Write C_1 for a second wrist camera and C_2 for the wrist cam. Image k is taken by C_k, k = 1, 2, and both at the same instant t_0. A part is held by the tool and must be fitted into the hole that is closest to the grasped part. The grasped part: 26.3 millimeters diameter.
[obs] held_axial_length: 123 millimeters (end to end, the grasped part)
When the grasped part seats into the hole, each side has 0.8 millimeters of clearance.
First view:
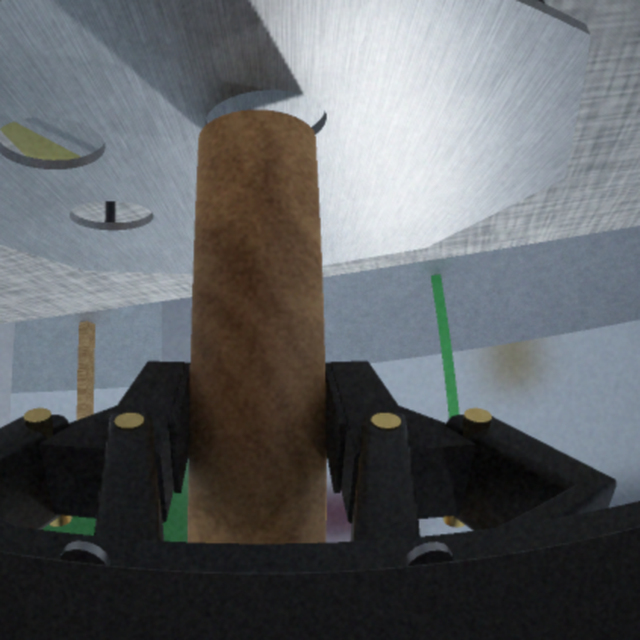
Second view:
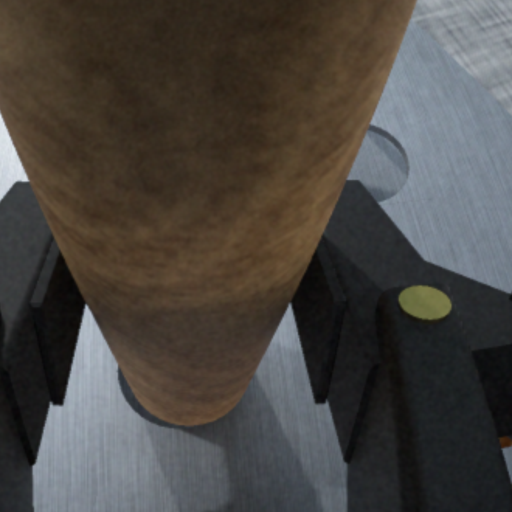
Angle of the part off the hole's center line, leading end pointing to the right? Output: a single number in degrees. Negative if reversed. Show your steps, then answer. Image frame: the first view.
Leading end at (257, 141)
50 mm back along its center line: (257, 369)
If it were straight, that would be at (271, 369)
The difference has a component of 13.4 px to the left
At about 5.09 px/mm, that's 13.4 / 5.09 = 2.6 mm
Its back end leans asin(2.6 / 50) = 3° that way, so its leading end points to the right
Answer: 3

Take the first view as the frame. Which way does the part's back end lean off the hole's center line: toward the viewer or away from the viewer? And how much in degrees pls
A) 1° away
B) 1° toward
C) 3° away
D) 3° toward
D

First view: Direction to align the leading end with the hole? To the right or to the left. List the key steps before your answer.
Leading end at (257, 141), hole at (266, 122)
Gap along the axis ≈ 5.3 mm
Pushed straight in, it lands at (255, 121)
Its miss has a component of 10.1 px to the left
Scale that way ≈ 4.4 px/mm
Offset = 10.1 / 4.4 = 2.3 mm
Answer: right

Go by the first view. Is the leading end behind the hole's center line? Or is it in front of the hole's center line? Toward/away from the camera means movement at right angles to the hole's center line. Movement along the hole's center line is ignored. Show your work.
The first view: leading end at (257, 141), hole at (266, 122)
The second view: leading end at (188, 366), hole at (179, 368)
Let g be the gap along the axis, d the offset away from the first view's camera, and s the offset to the right in the first view
s ≈ -2.3 mm
In the first view it looks 4.1 mm out along the axis: 0.87 g + 0.49 d + 0.01 s = 4.1
In the second view it looks 0.0 mm out along the axis: 0.27 g + 0.94 d + 0.21 s = 0.0
Solving: g = 5.3 mm, d = -1.0 mm
Answer: in front
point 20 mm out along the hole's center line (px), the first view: (272, 203)
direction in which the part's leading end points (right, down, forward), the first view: [0.01, -0.95, 0.30]
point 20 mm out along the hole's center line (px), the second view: (172, 342)
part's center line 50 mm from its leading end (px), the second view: (188, 285)
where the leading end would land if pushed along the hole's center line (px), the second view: (190, 372)

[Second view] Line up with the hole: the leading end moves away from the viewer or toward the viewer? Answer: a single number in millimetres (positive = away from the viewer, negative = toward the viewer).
1.4

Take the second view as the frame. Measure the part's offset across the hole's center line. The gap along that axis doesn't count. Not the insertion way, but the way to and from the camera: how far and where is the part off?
1.4 mm too close to the camera
